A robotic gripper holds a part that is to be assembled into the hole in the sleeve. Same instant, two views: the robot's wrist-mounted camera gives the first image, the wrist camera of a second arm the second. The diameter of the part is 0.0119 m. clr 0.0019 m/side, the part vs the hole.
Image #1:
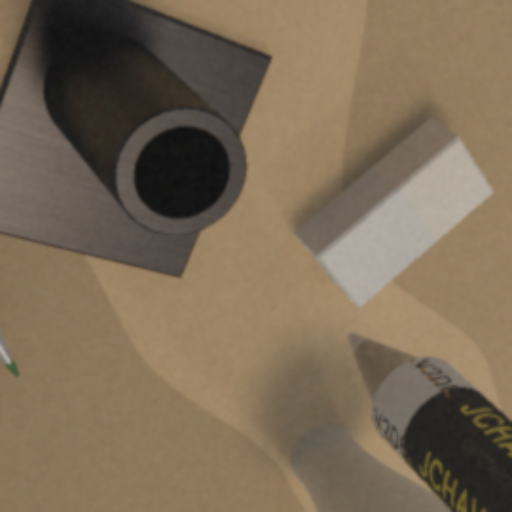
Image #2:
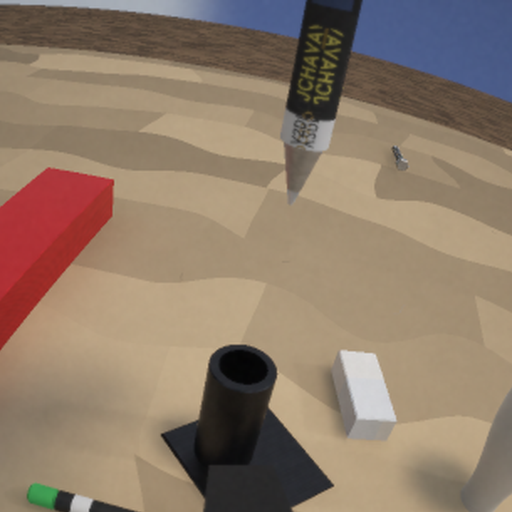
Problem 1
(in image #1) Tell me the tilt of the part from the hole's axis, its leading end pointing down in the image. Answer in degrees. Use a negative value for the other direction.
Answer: 1
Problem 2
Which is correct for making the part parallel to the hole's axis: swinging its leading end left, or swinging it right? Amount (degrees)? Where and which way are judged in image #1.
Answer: right, 1°
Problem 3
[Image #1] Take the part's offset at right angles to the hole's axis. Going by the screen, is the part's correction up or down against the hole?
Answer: The correction is up on the screen.
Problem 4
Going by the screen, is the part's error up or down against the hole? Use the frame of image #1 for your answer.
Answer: The error is down on the screen.
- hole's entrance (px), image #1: (182, 173)
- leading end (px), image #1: (351, 337)
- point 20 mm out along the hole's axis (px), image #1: (228, 221)
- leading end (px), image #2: (290, 204)
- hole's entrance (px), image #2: (243, 366)
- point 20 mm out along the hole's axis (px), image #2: (255, 316)
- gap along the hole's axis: 56.5 mm
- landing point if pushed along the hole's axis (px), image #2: (251, 364)
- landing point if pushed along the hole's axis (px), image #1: (200, 178)
